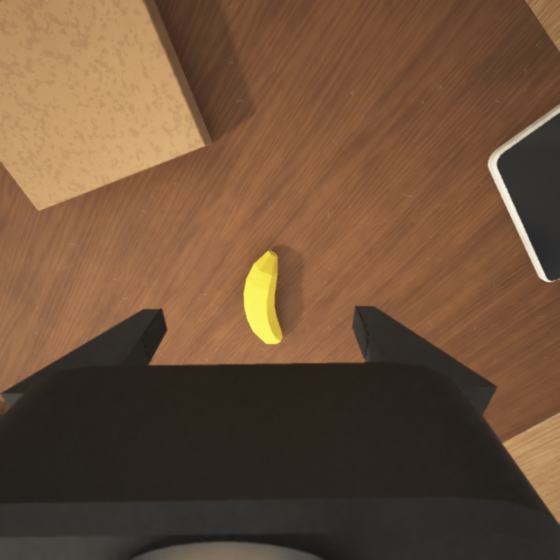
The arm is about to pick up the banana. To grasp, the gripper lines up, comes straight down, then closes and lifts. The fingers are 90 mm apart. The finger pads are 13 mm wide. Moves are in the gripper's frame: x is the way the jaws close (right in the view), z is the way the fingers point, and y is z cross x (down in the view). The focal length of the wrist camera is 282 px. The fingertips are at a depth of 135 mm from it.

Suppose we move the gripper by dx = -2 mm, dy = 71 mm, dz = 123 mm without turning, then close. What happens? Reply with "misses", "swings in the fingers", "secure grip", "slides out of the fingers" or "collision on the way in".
secure grip
